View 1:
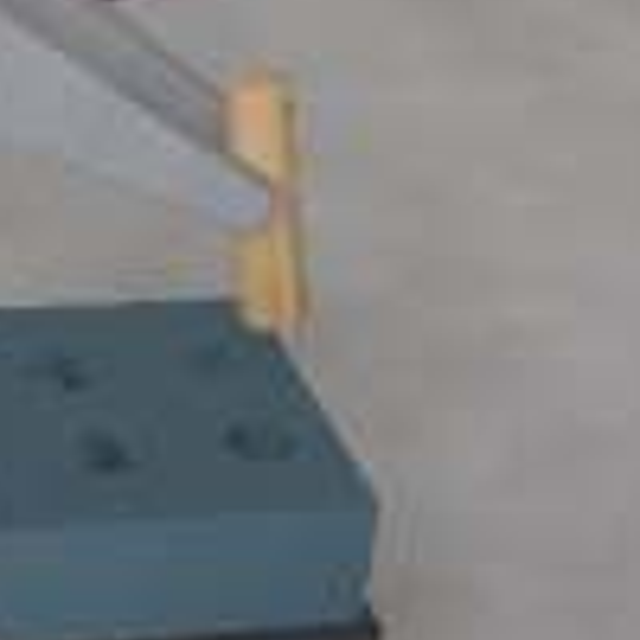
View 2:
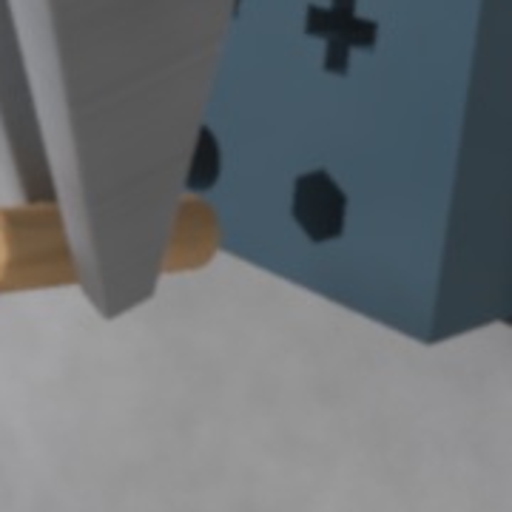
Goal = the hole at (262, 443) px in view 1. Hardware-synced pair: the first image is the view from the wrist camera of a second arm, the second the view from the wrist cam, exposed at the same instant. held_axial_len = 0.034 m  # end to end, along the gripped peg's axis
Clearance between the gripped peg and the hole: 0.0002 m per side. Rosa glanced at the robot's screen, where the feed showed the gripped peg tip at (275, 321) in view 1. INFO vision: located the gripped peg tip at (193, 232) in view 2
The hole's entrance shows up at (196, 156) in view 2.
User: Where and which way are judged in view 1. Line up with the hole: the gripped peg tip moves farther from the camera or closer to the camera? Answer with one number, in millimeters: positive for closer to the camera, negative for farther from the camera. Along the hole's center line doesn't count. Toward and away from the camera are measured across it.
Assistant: 12.9
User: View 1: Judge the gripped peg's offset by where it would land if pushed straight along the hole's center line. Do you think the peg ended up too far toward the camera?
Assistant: No
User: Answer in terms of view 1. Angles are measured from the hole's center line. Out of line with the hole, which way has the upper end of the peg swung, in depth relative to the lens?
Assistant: Away from the lens
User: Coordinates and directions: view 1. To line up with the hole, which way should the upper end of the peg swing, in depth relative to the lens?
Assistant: Toward the lens
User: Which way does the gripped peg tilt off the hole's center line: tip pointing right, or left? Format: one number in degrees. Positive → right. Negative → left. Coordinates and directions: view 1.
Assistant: 11
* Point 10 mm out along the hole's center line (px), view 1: (271, 375)
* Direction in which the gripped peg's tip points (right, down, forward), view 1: [0.12, 0.92, 0.37]
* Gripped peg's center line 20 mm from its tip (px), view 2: (75, 243)
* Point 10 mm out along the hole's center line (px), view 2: (136, 167)
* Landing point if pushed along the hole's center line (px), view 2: (260, 216)
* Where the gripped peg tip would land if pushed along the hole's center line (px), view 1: (265, 393)
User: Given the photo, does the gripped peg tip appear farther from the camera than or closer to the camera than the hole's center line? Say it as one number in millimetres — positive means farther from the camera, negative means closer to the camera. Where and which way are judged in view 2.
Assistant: -9.3
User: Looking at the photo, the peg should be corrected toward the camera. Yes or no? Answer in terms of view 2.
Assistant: No
